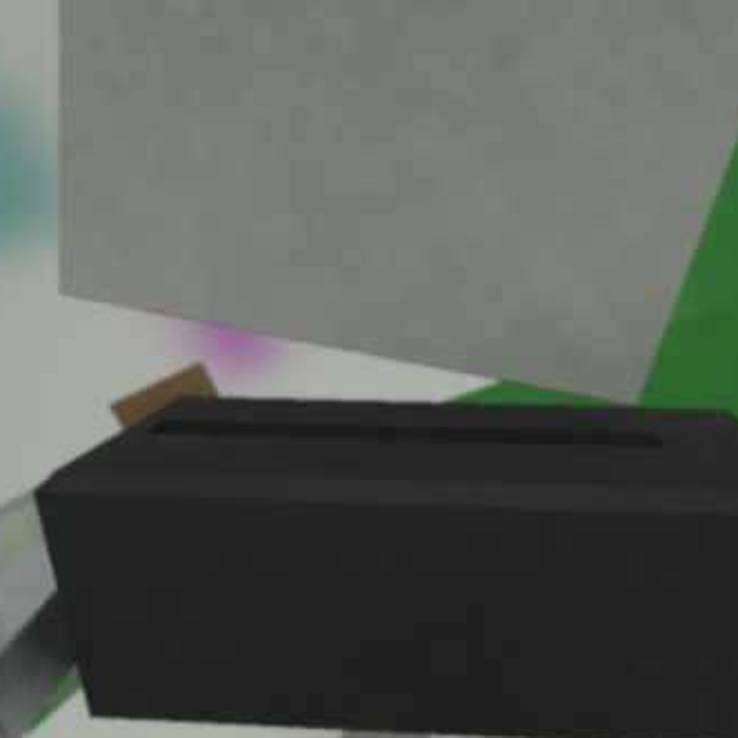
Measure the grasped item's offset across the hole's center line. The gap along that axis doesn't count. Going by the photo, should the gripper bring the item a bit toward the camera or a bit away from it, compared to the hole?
A bit away from the camera, 5 mm.
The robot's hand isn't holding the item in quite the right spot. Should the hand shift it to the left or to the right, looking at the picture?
It should shift it to the right.
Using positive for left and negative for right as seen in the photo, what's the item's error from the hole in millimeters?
+3 mm
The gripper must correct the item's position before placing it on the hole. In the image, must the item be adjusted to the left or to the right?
To the right
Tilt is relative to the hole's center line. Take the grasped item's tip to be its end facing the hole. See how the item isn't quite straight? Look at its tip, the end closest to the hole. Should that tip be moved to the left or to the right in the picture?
Right
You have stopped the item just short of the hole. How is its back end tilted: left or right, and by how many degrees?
Right, 13°
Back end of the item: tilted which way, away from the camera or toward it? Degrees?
Toward the camera, 3°
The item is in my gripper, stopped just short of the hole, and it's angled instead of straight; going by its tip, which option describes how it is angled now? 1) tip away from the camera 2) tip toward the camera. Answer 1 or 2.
1
